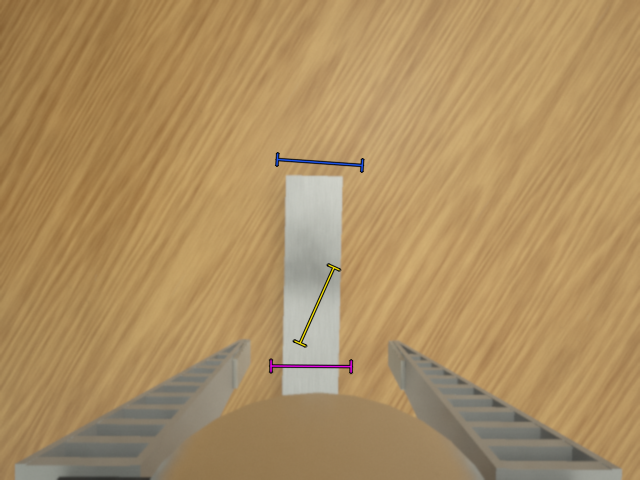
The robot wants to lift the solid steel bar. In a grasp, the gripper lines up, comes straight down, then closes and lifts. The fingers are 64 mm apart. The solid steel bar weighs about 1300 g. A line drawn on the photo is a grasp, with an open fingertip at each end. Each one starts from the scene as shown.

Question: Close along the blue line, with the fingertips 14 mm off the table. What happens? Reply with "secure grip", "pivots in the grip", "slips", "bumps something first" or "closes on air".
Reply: closes on air

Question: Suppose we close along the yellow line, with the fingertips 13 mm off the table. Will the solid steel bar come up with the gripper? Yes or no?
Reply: No
